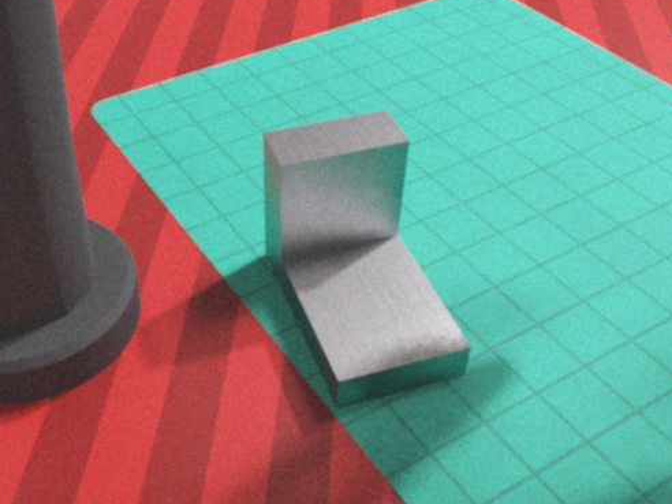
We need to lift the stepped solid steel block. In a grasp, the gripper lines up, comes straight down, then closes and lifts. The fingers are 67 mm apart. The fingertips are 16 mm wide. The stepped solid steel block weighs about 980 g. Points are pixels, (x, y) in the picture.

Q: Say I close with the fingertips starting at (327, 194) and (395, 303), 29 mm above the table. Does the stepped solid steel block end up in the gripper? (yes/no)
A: no
